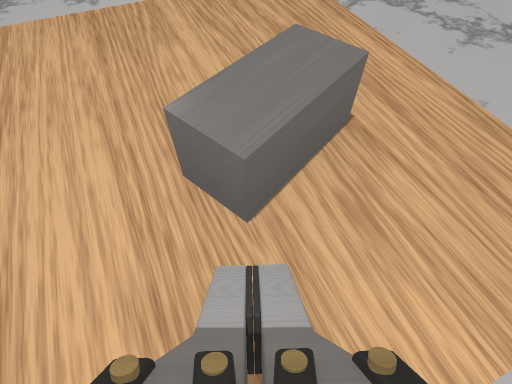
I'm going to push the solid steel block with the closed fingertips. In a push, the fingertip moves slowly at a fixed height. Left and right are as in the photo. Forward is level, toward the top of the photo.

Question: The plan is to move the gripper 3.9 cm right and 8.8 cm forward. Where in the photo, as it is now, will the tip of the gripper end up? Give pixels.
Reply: (336, 102)

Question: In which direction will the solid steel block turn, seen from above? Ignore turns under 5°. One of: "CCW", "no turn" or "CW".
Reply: CCW

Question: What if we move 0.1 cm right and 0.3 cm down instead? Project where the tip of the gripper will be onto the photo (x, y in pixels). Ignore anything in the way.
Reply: (254, 292)

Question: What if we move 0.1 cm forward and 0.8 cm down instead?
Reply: (252, 294)
